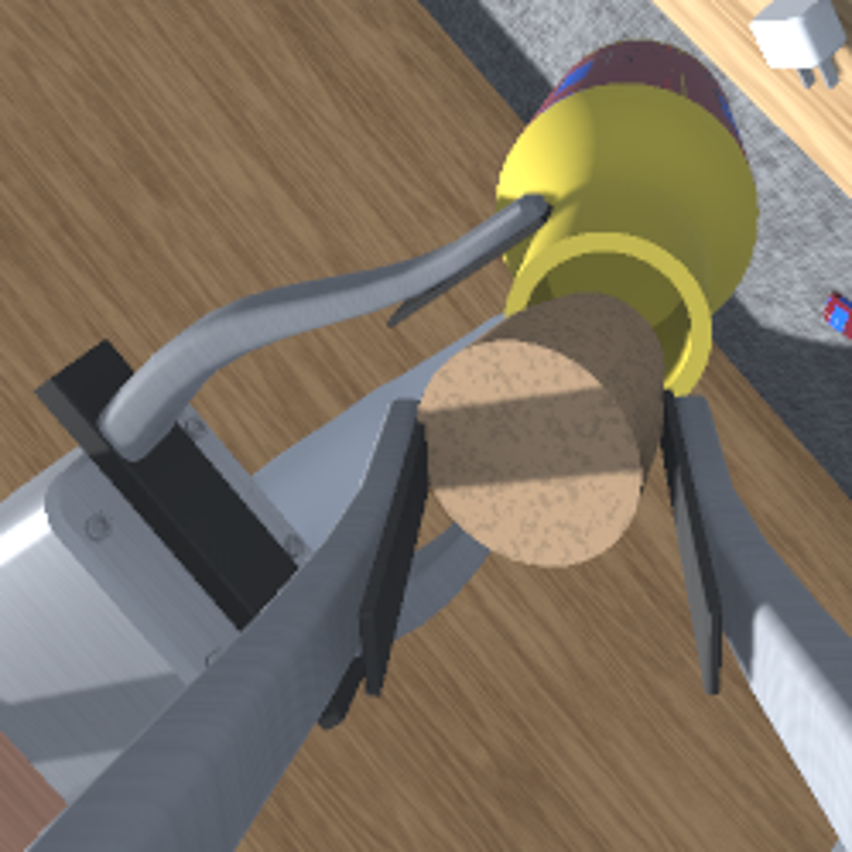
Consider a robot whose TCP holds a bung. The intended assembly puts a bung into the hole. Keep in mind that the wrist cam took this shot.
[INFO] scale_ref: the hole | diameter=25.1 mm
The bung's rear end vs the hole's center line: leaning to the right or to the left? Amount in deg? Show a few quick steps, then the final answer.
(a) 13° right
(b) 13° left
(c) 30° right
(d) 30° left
Leading end at (595, 358)
20 mm back along its center line: (541, 431)
If it were straight, that would be at (581, 442)
The difference has a component of 41.3 px to the left
At about 8.98 px/mm, that's 41.3 / 8.98 = 4.6 mm
Its rear end leans asin(4.6 / 20) = 13° that way, so its leading end points to the right
Final answer: b
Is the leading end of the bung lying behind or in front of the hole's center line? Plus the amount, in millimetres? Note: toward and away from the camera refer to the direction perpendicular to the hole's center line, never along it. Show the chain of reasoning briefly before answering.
Leading end at (595, 358), hole at (606, 331)
Gap along the axis ≈ 13.6 mm
Pushed straight in, it lands at (603, 316)
Its miss has a component of 14.3 px toward the viewer
Scale that way ≈ 6.24 px/mm
Offset = 14.3 / 6.24 = 2.3 mm
Final answer: 2.3 mm in front
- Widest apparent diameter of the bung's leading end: 143 px
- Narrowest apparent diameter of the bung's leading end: 122 px
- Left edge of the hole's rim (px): (523, 315)
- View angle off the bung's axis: 30°
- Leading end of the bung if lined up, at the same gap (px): (599, 375)
